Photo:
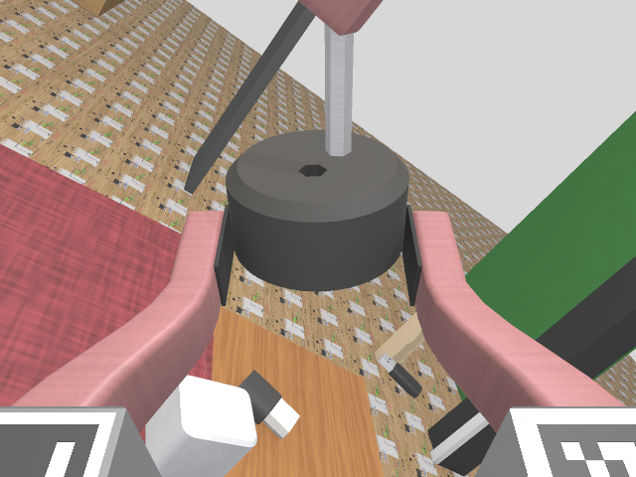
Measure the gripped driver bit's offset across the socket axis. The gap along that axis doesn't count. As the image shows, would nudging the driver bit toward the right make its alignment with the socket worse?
Yes
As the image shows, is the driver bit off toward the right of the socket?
Yes
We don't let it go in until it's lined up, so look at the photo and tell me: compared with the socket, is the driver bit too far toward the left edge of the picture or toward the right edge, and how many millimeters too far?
Toward the right edge, 4.2 mm
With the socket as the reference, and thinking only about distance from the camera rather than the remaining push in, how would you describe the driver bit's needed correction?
Further from the camera
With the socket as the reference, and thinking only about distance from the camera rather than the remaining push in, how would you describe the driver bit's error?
Closer to the camera than the target
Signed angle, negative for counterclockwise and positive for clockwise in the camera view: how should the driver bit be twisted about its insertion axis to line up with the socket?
-13°
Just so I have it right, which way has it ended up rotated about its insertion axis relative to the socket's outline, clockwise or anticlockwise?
Clockwise
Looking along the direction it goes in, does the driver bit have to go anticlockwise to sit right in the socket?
Yes
